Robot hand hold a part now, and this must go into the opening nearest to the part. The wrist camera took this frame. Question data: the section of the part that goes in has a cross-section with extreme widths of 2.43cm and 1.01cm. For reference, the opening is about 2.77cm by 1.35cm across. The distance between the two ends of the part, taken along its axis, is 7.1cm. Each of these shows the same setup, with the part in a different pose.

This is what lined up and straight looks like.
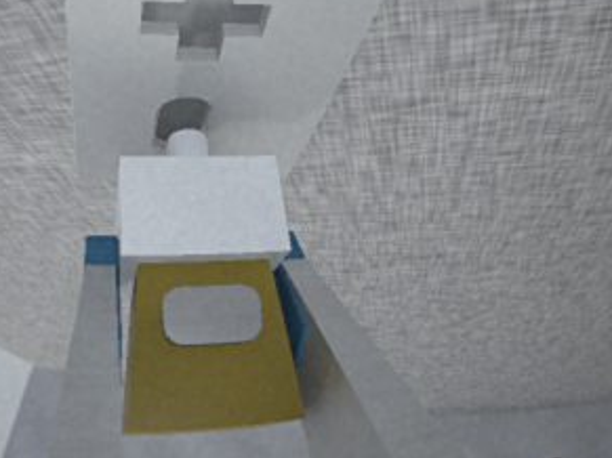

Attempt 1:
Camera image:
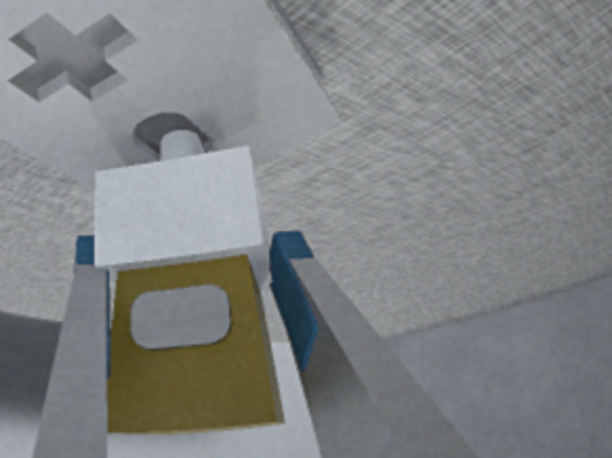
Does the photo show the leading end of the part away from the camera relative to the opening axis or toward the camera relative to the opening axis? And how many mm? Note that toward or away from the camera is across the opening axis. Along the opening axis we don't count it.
4.3 mm away
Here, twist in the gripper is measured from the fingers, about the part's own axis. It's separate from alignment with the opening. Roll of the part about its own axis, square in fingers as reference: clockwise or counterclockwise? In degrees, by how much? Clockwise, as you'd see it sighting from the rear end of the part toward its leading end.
20 degrees counterclockwise
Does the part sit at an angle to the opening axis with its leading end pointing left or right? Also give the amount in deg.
9 degrees right
